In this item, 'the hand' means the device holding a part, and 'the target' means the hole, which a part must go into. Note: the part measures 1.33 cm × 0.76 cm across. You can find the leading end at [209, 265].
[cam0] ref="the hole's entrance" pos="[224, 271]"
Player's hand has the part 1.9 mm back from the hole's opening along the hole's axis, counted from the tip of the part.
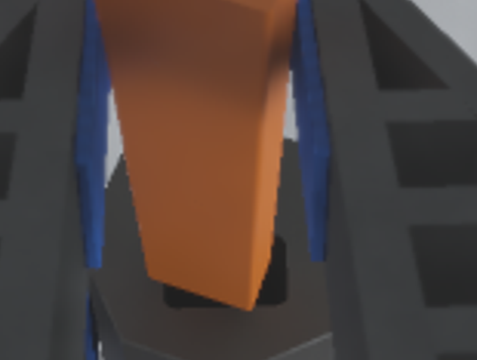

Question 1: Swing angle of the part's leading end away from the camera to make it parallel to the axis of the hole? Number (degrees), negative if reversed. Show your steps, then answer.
If it were straight, the part would be seen about 24° from end-on
It's seen about 16° from end-on
Its rear end leans 24 - 16 = 8° nearer to the camera, so its leading end points further from the camera
Answer: -8

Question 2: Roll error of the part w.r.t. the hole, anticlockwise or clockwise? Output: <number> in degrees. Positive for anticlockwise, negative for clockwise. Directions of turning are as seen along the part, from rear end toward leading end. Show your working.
Across its leading end, its midline runs from [157, 247] to [261, 282]
Matched to the hole, that would run from [154, 267] to [264, 263]
So it's rolled about 21° clockwise
Answer: -21

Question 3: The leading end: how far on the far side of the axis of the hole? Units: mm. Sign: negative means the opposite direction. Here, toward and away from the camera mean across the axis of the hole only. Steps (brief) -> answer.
Leading end at [209, 265], hole at [224, 271]
Gap along the axis ≈ 1.9 mm
Pushed straight in, it lands at [209, 271]
Its miss has a component of 0.2 px nearer to the camera
Scale that way ≈ 7.51 px/mm
Offset = 0.2 / 7.51 = 0.0 mm
Answer: 0.0

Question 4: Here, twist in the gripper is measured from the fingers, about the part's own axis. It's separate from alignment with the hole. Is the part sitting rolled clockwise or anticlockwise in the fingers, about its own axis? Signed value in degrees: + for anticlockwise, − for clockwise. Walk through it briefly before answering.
Across its leading end, its midline runs from [157, 247] to [261, 282]
Square in the fingers, that would run from [154, 267] to [264, 263]
So it's rolled about 21° clockwise
Answer: -21

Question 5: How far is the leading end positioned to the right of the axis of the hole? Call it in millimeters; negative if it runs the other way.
-1.9
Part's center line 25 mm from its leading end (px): [206, 201]
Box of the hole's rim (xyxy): [162, 234, 289, 309]
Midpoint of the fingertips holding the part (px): [199, 18]
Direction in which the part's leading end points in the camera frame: [-0.03, 0.29, 0.96]
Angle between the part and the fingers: 58°
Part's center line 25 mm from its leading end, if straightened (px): [206, 168]
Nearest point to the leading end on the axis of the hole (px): [224, 264]
